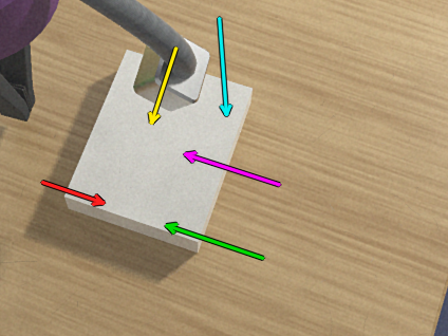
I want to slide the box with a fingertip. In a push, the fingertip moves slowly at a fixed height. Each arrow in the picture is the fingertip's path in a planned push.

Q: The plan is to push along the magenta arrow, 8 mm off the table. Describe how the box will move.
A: It slides along with almost no turn.
